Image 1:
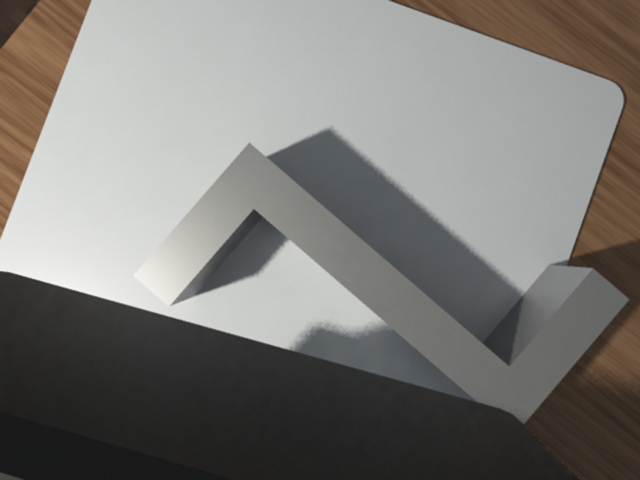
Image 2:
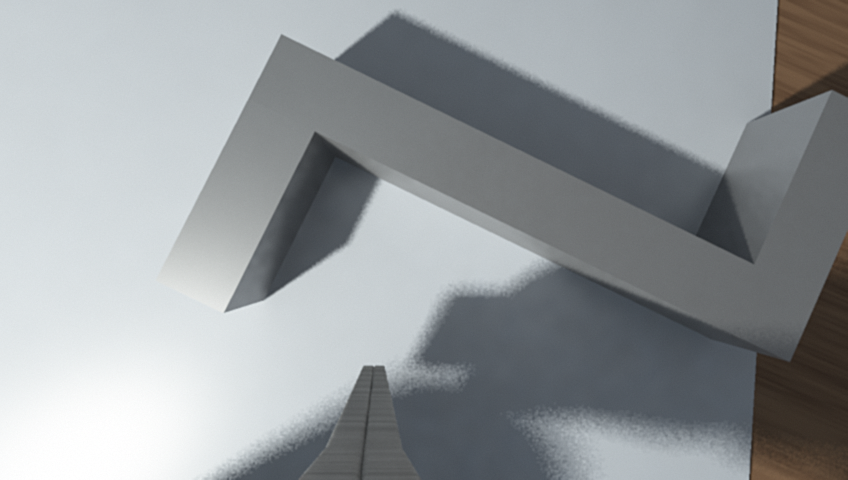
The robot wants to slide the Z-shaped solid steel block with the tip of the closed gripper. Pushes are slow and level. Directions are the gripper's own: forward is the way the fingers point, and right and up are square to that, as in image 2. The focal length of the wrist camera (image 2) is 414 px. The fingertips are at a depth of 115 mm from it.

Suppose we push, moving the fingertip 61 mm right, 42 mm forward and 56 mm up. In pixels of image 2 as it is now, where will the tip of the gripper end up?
[594, 128]

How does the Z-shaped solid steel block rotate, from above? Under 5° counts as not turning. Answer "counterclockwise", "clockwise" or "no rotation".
no rotation

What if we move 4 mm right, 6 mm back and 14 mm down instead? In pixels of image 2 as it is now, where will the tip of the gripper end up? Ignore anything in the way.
[387, 421]
